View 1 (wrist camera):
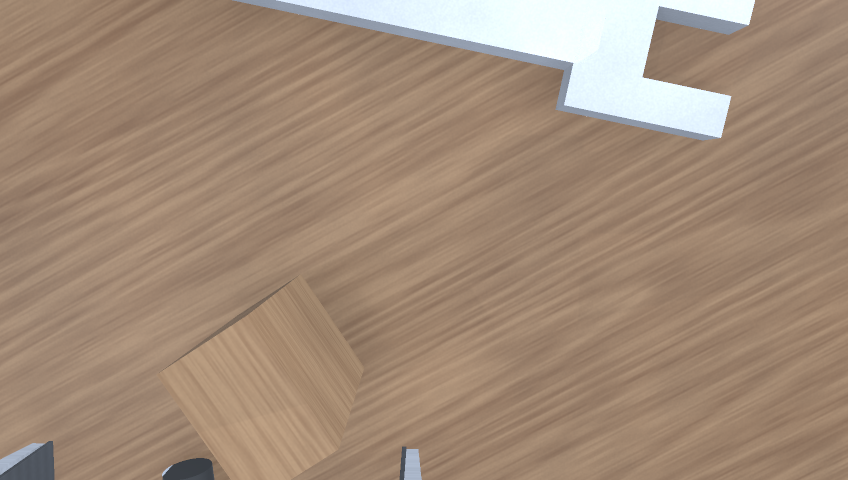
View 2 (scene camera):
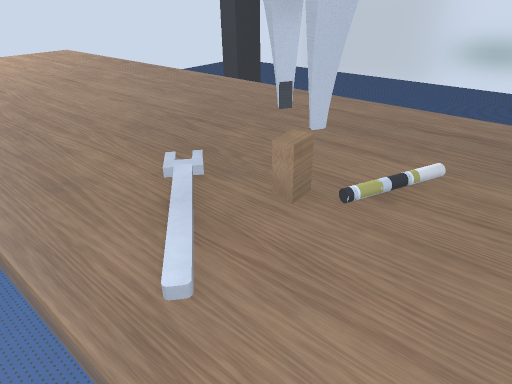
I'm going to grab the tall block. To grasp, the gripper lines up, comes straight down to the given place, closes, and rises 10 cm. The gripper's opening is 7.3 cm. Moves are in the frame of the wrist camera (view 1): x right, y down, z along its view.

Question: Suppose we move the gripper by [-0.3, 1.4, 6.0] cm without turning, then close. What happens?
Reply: It slips out as the fingers close.

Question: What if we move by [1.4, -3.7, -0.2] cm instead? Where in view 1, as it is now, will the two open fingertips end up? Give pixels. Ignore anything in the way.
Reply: [118, 302] and [470, 307]

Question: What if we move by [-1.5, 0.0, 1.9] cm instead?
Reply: [39, 445] and [342, 450]
